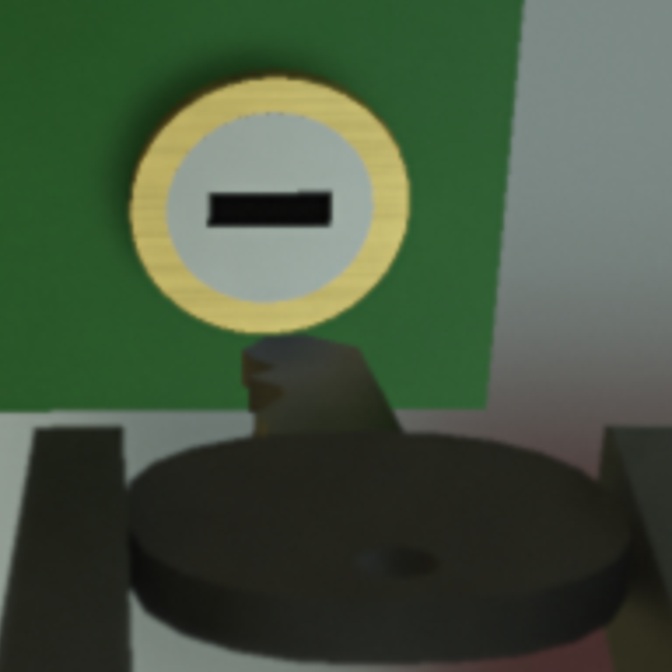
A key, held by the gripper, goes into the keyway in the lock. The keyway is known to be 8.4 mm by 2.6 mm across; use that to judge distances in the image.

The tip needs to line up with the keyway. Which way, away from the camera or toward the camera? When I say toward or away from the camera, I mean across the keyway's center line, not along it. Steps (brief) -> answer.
Tip at (286, 352), keyway at (269, 209)
Gap along the axis ≈ 19.0 mm
Pushed straight in, it lands at (262, 220)
Its miss has a component of 9.3 px away from the camera
Scale that way ≈ 13.51 px/mm
Offset = 9.3 / 13.51 = 0.7 mm
Answer: toward
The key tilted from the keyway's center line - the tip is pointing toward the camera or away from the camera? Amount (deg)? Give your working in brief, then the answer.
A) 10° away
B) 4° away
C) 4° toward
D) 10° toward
Tip at (286, 352)
30 mm back along its center line: (362, 520)
If it were straight, that would be at (333, 620)
The difference has a component of 87.2 px toward the camera
At about 16.18 px/mm, that's 87.2 / 16.18 = 5.4 mm
Its back end leans asin(5.4 / 30) = 10° that way, so its tip points away from the camera
Answer: A
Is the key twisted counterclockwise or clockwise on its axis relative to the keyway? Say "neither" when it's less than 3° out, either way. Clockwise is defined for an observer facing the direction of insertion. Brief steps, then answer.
Across its tip, its midline runs from (266, 352) to (305, 351)
Matched to the keyway, that would run from (266, 352) to (305, 351)
So it's rolled about 0°
Answer: neither
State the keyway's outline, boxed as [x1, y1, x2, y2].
[207, 191, 333, 227]
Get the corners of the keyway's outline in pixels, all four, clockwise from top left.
(208, 191), (333, 191), (331, 226), (207, 227)
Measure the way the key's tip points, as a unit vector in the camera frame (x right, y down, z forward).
[-0.06, -0.36, 0.93]
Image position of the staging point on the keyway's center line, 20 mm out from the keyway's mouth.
(295, 347)
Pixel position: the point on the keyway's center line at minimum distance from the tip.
(294, 340)
